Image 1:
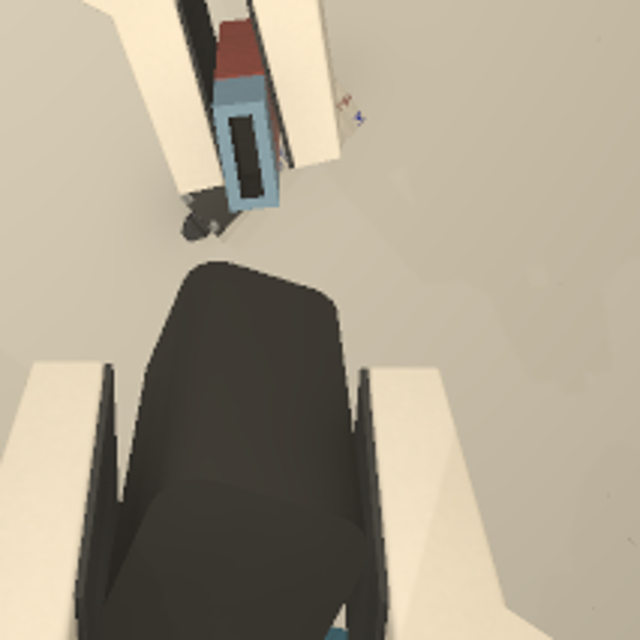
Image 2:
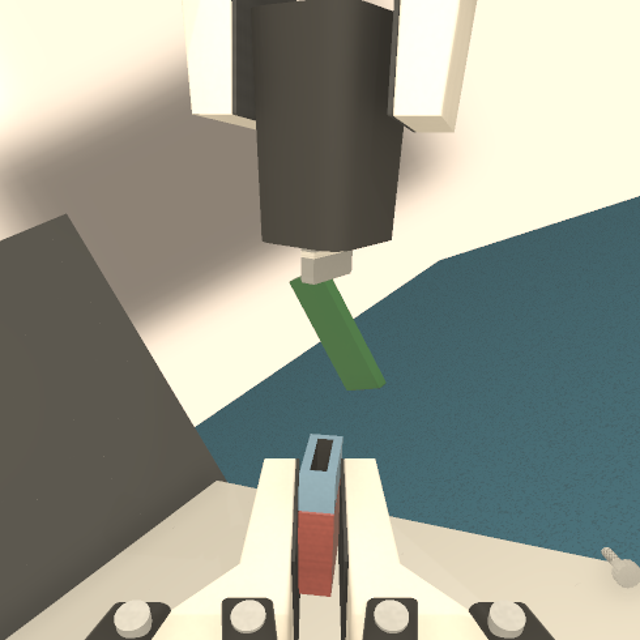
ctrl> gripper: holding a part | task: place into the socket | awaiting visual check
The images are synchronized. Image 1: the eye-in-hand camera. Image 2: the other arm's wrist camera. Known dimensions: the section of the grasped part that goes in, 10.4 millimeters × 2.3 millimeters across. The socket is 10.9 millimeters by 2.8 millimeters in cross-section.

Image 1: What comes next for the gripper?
Roll the part 28° anticlockwise, as seen from its tail end. Then guide it straight in.

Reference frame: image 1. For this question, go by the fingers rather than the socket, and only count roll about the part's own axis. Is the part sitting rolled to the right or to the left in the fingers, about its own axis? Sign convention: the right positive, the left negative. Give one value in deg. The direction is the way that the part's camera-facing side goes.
19

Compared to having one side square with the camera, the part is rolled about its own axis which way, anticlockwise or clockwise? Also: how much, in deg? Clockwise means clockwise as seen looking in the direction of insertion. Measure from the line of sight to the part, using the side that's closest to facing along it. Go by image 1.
clockwise, 19°
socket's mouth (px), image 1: [246, 157]
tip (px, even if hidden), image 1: [241, 311]
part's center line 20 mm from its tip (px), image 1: [236, 451]
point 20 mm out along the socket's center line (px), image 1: [243, 252]
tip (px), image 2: [327, 277]
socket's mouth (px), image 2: [322, 454]
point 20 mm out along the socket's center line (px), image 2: [325, 342]
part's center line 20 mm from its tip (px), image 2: [331, 138]
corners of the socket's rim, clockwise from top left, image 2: [317, 438], [333, 439], [327, 471], [309, 470]
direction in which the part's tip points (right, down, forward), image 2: [-0.03, 0.94, 0.34]
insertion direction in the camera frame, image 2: [-0.03, 0.94, 0.34]
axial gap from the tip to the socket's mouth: 30.5 mm
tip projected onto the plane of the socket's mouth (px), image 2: [321, 454]
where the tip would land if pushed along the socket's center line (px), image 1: [247, 156]
